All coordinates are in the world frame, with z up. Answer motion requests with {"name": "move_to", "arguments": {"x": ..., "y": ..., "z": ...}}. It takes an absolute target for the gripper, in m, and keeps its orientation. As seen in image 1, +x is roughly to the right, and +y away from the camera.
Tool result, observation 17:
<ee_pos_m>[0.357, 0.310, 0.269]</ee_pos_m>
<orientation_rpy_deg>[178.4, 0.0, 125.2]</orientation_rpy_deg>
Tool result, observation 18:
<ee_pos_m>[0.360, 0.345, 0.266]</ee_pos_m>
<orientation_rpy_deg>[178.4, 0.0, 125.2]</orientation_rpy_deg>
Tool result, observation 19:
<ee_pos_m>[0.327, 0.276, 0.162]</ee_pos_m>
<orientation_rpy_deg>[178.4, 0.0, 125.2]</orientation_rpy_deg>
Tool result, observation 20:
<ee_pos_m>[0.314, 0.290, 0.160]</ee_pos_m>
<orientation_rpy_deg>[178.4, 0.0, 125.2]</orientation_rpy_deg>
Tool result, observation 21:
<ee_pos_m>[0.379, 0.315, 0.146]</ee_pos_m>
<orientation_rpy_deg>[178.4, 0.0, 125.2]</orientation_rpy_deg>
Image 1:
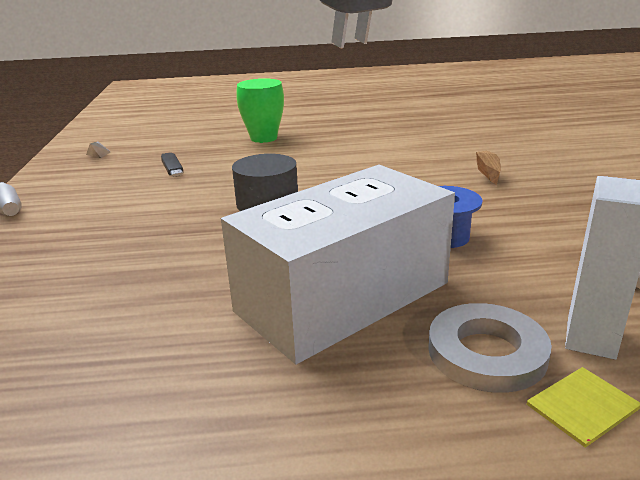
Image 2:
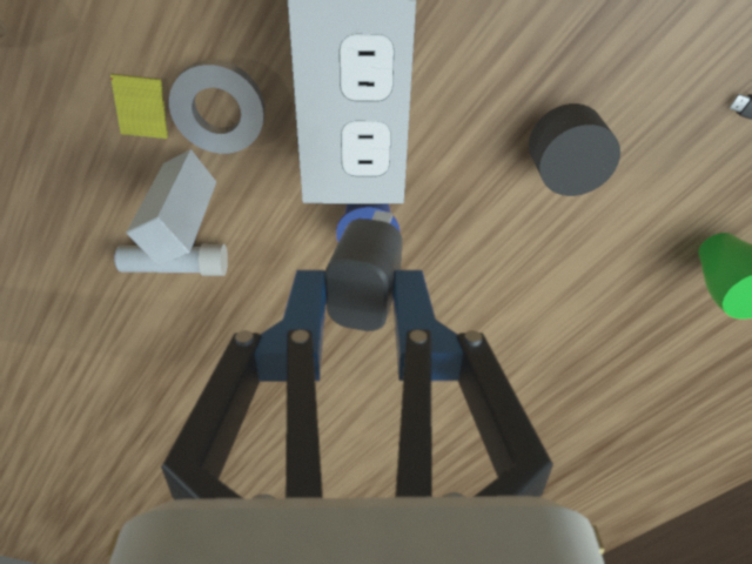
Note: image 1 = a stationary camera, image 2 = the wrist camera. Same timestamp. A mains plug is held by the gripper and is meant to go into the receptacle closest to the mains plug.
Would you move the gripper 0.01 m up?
{"name": "move_to", "arguments": {"x": 0.379, "y": 0.315, "z": 0.156}}

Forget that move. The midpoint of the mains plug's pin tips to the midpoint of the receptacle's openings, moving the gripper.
{"name": "move_to", "arguments": {"x": 0.384, "y": 0.311, "z": 0.081}}

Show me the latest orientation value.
[178.4, 0.0, 125.2]

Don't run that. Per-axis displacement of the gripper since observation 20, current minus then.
[0.065, 0.025, -0.014]

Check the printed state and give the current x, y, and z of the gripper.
[0.379, 0.315, 0.146]
